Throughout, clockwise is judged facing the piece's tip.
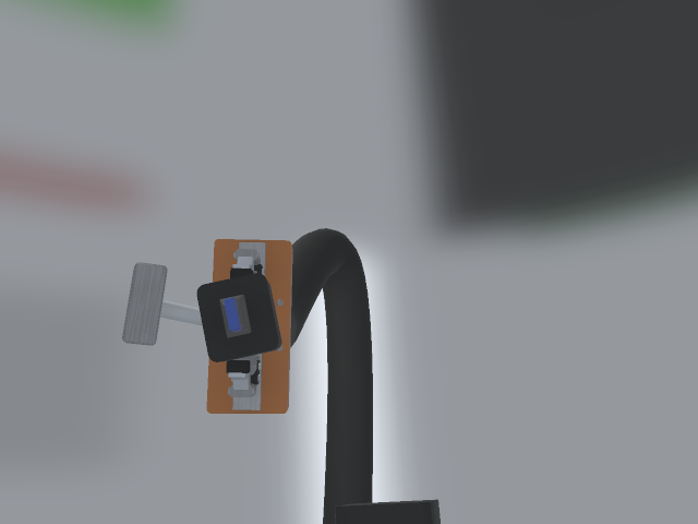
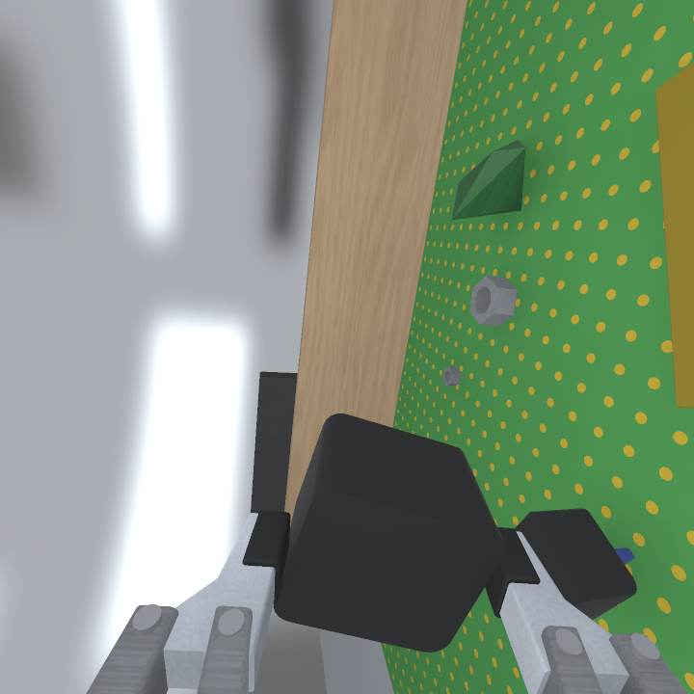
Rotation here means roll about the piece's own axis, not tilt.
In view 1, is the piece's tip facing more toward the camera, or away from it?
toward
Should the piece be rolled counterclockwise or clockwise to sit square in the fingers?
clockwise
